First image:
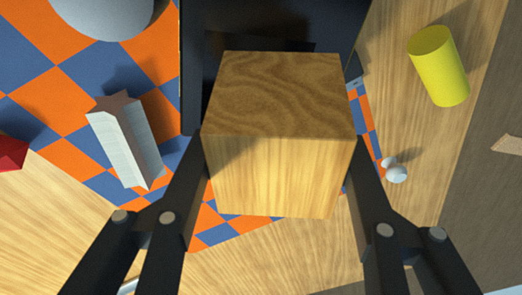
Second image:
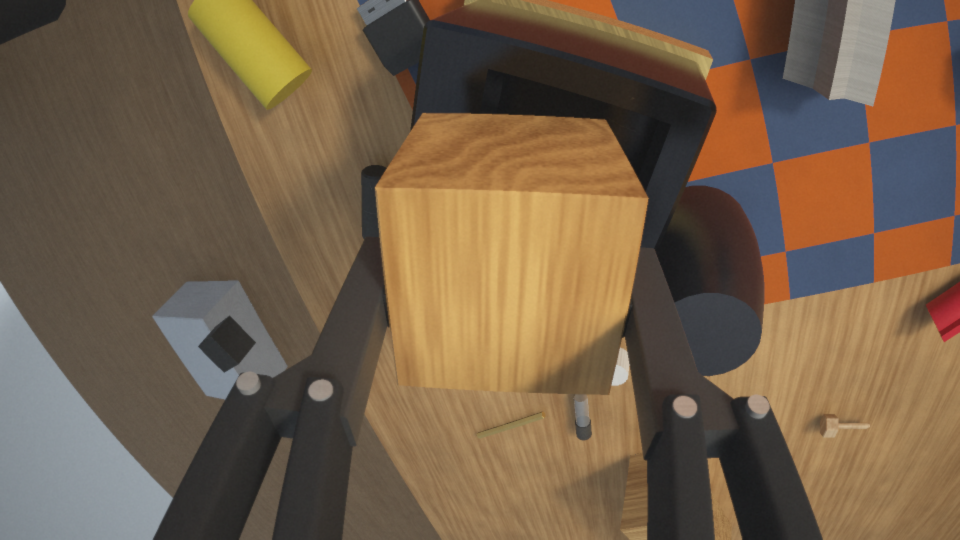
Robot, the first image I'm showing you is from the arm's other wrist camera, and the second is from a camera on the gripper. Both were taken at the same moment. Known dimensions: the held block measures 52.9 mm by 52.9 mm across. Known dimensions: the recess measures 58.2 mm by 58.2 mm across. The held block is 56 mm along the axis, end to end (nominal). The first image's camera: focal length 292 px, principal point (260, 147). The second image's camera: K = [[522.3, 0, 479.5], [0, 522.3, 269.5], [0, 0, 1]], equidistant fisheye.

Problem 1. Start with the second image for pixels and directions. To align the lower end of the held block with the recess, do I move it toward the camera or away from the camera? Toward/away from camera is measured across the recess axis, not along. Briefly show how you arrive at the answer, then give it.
The second image: leading end at (511, 197), recess at (556, 175)
The first image: leading end at (279, 97), recess at (254, 86)
Let g be the gap along the axis, d the offset away from the second image's camera, and s the offset to the right in the second image
s ≈ -10.3 mm
In the second image it looks 11.1 mm out along the axis: 0.46 g + 0.89 d + 0.06 s = 11.1
In the first image it looks 8.4 mm out along the axis: 0.52 g - 0.75 d - 0.41 s = 8.4
Solving: g = 15.5 mm, d = 5.2 mm
Answer: Toward
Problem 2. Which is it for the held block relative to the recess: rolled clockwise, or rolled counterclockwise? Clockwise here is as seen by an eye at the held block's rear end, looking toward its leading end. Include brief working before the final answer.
Across its leading end, its midline runs from (426, 195) to (596, 201)
Matched to the recess, that would run from (427, 180) to (593, 216)
So it's rolled about 11° counterclockwise
Answer: Counterclockwise
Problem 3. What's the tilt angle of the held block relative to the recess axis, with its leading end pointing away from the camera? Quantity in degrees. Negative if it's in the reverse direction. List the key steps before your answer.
Leading end at (511, 197)
50 mm back along its center line: (507, 289)
If it were straight, that would be at (461, 299)
The difference has a component of 23.8 px toward the camera
At about 3.25 px/mm, that's 23.8 / 3.25 = 7.3 mm
Its rear end leans asin(7.3 / 50) = 8° that way, so its leading end points away from the camera
Answer: 8
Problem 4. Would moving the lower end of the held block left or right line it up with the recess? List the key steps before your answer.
Leading end at (511, 197), recess at (556, 175)
Gap along the axis ≈ 15.5 mm
Pushed straight in, it lands at (522, 176)
Its miss has a component of 31.4 px left
Scale that way ≈ 3.04 px/mm
Offset = 31.4 / 3.04 = 10.3 mm
Answer: Right
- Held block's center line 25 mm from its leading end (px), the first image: (277, 129)
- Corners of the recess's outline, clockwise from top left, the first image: (204, 29), (316, 42), (290, 129), (200, 125)
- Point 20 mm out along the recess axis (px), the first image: (259, 106)
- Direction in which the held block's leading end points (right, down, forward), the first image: [0.07, -0.73, 0.68]
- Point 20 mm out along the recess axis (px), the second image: (545, 204)
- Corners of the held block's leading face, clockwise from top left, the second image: (422, 112), (605, 119), (587, 273), (429, 267)
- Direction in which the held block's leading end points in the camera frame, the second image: [0.07, -0.53, 0.85]
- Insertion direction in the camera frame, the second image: [0.28, -0.58, 0.77]
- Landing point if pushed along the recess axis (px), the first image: (273, 82)
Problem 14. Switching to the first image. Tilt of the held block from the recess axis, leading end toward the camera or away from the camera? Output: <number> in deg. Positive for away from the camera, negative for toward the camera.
-2
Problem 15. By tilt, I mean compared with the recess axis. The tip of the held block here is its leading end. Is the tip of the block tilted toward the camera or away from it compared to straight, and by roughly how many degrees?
Toward the camera, 2°
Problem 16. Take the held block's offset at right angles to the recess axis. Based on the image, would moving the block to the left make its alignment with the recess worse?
No
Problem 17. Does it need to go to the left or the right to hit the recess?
left
